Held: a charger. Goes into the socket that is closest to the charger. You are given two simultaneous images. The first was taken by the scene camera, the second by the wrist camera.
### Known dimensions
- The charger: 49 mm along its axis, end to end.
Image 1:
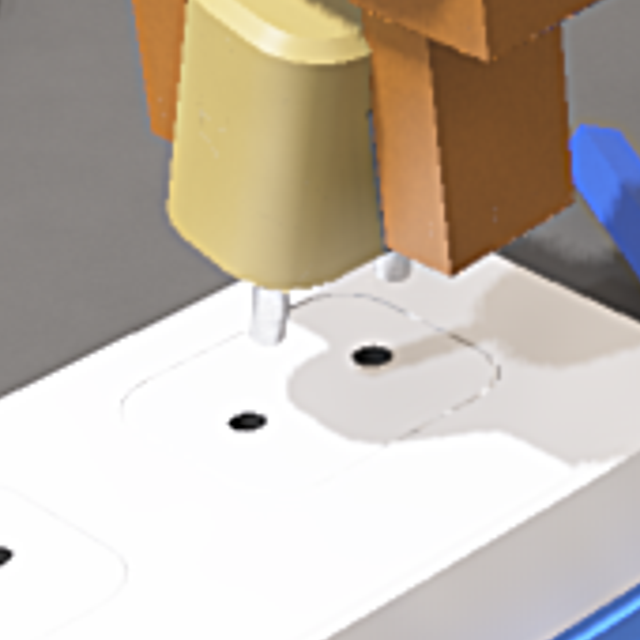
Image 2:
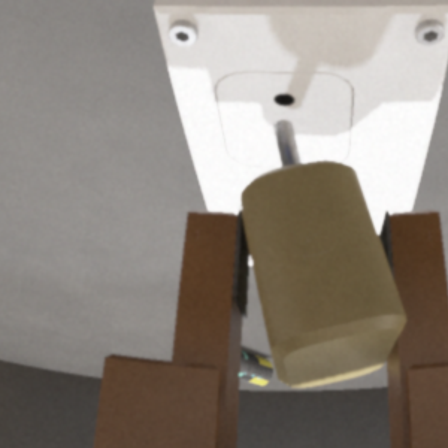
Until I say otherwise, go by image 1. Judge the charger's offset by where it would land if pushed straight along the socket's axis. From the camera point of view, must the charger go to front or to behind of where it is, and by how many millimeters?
To front, 2.5 mm
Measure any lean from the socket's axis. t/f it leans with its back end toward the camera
true
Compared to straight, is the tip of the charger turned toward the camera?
No
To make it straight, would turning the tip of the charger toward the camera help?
Yes
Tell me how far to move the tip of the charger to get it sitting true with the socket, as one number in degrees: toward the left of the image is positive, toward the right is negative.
-8.1°
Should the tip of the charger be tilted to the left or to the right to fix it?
The tip should be tilted to the right.
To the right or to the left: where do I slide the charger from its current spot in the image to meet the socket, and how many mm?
To the left, 2.7 mm
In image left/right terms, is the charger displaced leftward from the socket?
No
